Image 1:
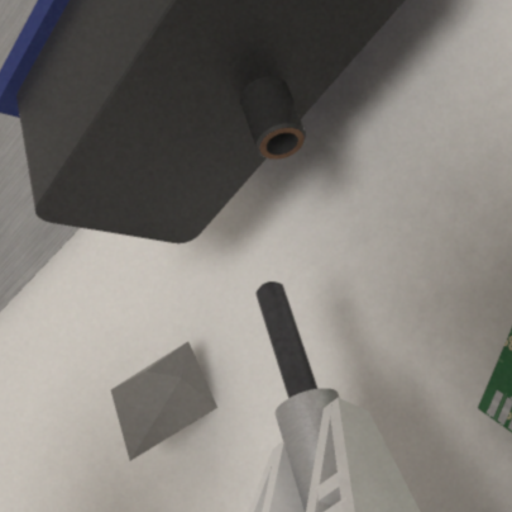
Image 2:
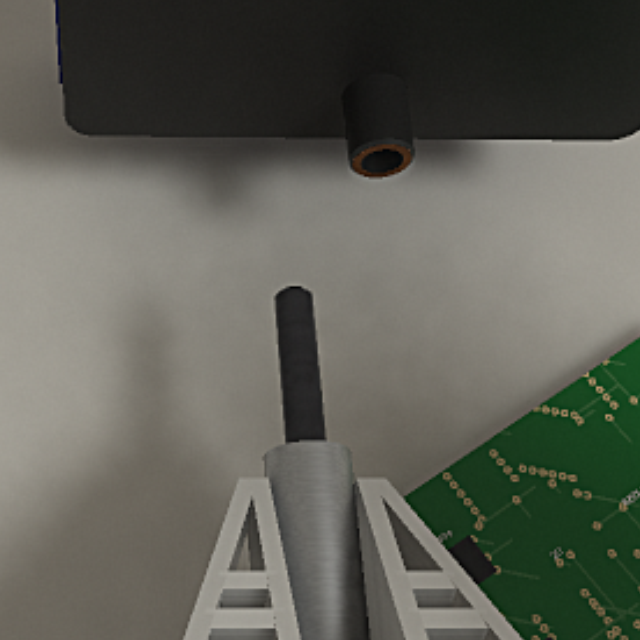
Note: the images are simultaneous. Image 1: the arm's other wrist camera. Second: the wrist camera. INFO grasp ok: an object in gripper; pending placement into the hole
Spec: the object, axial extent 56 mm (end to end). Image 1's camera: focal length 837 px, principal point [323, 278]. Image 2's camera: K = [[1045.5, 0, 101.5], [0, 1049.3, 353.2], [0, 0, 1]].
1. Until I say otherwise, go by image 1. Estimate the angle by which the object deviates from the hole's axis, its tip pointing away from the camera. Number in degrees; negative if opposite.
0

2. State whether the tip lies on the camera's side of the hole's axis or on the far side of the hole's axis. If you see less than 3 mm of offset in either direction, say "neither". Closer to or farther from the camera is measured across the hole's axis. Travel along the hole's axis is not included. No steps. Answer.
Far side

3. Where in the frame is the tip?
[268, 286]

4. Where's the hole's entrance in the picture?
[282, 143]

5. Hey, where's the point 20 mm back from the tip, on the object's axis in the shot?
[311, 418]

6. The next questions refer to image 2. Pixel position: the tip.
[292, 292]

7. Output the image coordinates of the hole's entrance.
[382, 161]

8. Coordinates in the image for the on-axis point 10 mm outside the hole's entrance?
[391, 238]

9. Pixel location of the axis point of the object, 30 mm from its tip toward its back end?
[317, 578]

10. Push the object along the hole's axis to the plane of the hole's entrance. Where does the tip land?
[283, 159]

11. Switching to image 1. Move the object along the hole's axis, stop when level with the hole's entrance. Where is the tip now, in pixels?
[238, 192]

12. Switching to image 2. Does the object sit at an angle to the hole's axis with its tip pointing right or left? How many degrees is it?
Left, 1°
